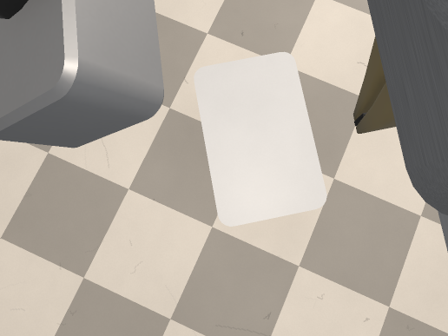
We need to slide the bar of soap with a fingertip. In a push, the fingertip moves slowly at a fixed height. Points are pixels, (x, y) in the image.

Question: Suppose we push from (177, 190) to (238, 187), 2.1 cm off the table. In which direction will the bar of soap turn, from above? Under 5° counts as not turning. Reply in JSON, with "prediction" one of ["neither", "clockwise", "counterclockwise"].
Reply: {"prediction": "counterclockwise"}
